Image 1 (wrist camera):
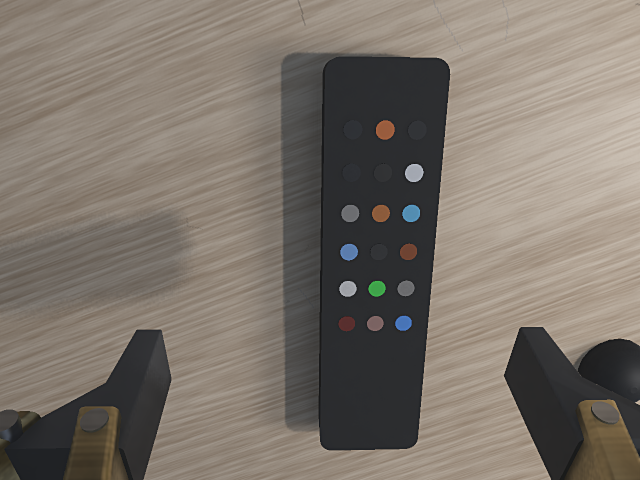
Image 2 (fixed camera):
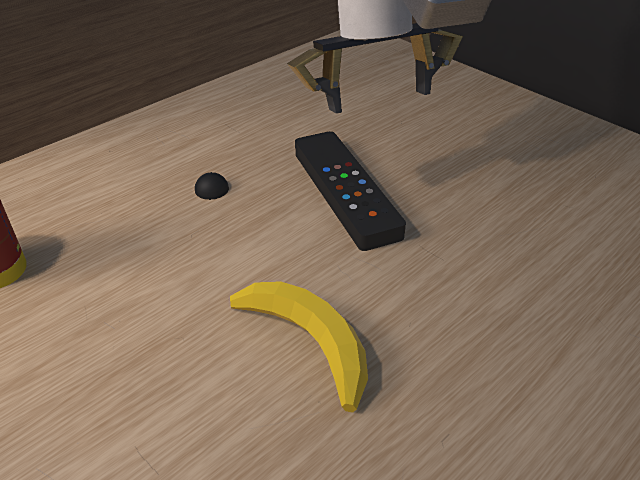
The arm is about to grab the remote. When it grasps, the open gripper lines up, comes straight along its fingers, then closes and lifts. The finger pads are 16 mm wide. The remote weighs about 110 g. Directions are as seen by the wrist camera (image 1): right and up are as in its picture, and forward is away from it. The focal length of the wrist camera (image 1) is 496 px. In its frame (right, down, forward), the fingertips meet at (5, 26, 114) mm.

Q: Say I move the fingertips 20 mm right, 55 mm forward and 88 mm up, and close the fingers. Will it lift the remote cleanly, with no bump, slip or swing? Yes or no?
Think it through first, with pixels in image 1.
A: Open fingertips: (278, 55) and (509, 59)
Their height above the table: 27 mm
Way in: clear.
Between the pads: nothing. They close 7 mm short of it.
Answer: No

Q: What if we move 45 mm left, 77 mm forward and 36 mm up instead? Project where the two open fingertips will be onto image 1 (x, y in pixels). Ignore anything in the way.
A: (111, 214) and (318, 215)
